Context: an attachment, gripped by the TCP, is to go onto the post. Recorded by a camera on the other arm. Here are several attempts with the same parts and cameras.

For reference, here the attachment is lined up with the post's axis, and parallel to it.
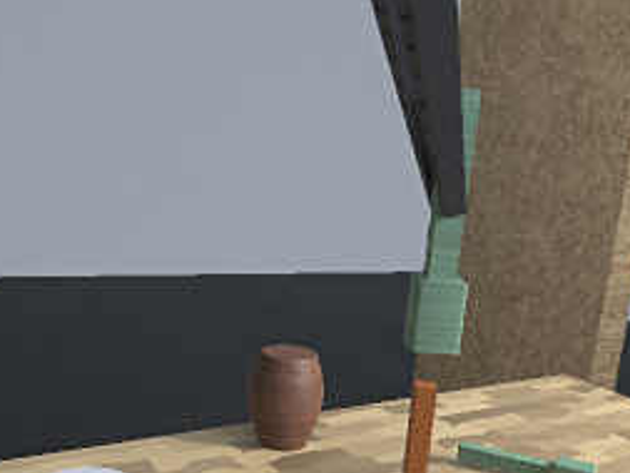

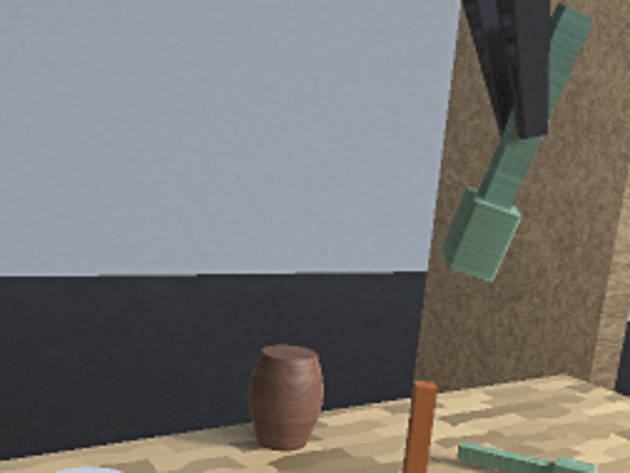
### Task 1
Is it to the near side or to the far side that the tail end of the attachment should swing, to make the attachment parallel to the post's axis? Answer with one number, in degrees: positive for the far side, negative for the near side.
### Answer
10

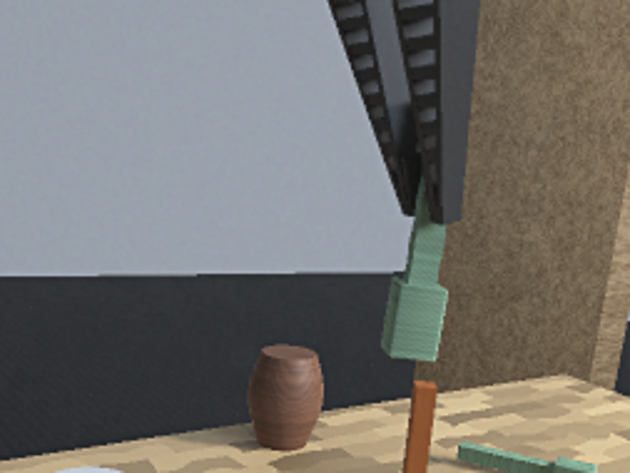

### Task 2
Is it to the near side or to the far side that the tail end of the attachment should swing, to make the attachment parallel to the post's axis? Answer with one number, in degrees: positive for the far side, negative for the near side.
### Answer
-3

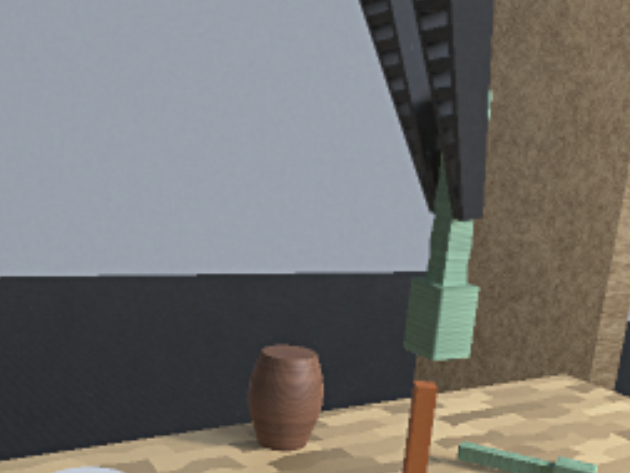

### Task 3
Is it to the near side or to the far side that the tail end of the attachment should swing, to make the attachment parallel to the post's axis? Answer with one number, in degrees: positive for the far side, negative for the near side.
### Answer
1

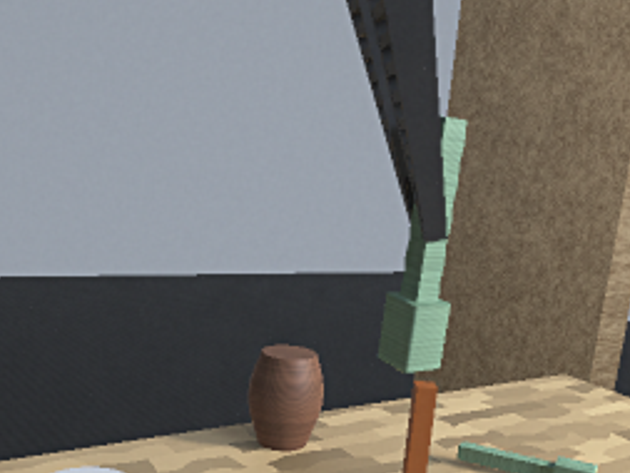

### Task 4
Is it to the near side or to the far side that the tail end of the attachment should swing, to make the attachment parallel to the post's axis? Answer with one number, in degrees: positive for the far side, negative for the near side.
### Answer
3

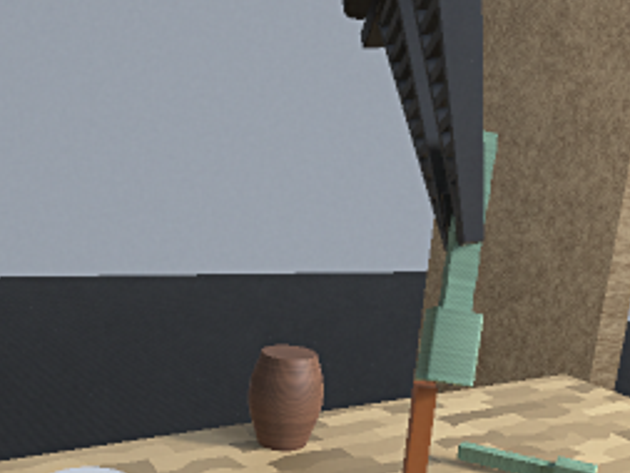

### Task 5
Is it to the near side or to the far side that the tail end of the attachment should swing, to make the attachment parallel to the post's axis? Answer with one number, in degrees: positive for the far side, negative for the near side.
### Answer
-17
